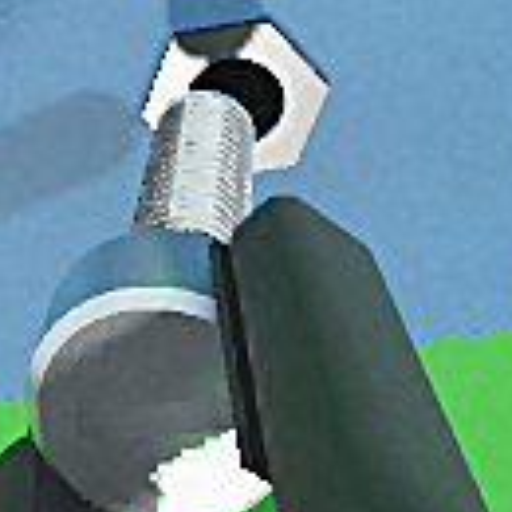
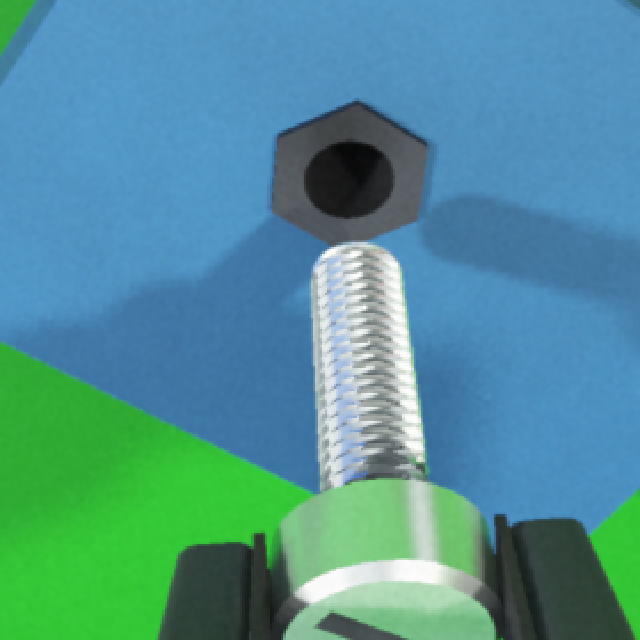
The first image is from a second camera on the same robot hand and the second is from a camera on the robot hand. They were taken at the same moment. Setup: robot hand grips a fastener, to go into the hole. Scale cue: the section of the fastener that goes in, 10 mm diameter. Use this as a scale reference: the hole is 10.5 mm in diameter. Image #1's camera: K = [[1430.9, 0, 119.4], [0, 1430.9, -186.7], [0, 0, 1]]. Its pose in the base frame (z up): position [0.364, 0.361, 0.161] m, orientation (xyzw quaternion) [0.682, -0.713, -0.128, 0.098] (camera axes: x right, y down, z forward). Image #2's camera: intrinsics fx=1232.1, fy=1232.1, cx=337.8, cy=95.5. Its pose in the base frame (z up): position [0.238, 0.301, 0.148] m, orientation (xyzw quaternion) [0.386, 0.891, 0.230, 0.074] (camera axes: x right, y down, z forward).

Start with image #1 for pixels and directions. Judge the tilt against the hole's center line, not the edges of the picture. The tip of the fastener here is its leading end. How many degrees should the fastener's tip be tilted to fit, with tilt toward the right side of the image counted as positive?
-5°
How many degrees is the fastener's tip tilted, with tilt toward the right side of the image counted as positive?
5°
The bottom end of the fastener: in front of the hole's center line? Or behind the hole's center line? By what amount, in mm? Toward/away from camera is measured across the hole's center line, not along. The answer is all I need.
3.3 mm in front
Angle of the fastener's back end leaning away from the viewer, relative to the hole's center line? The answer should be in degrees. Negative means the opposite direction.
-5
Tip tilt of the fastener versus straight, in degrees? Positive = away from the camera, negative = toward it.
+5°
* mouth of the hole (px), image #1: x=235, y=102
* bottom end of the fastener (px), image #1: x=205, y=135
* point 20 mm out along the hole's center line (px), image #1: x=244, y=213
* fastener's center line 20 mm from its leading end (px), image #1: x=187, y=243
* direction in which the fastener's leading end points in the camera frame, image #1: [0.13, -0.24, 0.96]
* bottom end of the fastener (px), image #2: x=356, y=273
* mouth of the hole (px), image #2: x=349, y=180
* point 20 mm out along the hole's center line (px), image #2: x=359, y=285
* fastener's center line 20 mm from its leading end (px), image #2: x=369, y=419
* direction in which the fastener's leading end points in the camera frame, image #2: [-0.05, -0.57, 0.82]
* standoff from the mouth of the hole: 11.6 mm
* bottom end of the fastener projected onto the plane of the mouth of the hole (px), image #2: x=350, y=214
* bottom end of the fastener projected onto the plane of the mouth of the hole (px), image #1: x=203, y=76
